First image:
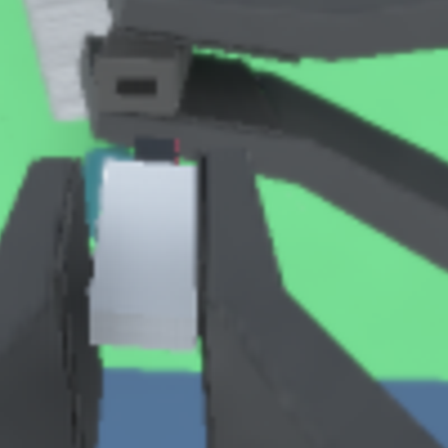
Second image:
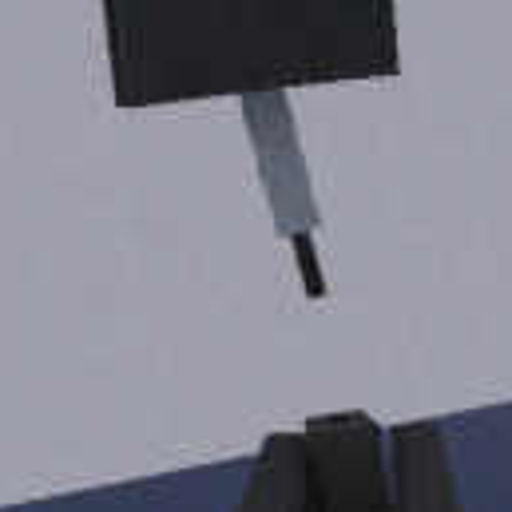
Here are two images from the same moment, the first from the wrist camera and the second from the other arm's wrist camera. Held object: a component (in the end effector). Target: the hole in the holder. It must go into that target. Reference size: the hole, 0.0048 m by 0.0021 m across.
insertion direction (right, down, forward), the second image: [0.12, 0.97, 0.20]
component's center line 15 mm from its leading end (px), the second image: (273, 139)
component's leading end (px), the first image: (156, 145)
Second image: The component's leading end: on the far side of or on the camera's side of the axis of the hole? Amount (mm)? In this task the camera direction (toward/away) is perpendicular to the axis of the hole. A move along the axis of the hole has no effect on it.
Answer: camera's side, 4 mm
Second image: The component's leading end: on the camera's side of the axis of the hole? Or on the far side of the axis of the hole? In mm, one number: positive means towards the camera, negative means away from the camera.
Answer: 4
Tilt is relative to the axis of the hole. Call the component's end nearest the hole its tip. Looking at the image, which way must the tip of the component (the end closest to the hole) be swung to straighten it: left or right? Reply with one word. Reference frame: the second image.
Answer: left
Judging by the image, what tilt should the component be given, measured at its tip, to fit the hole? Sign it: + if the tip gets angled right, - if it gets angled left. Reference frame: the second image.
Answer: -8°
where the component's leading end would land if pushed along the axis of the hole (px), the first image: (170, 98)
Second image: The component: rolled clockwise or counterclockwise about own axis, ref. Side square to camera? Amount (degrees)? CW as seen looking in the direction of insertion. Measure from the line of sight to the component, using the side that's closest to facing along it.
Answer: Hard to tell from this view: probably between 20° clockwise and 19° counterclockwise. A closer look or another angle would help.
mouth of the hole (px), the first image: (135, 87)
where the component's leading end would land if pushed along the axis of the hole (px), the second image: (333, 427)
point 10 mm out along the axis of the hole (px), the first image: (123, 122)
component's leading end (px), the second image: (316, 293)
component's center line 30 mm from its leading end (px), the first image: (142, 330)
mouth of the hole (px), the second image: (340, 419)
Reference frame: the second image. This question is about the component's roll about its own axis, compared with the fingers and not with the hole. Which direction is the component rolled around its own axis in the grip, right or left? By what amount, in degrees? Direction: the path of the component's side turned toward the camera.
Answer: left, 8°
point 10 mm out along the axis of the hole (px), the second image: (326, 318)
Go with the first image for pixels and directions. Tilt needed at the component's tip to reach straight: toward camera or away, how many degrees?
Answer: Away, 7°
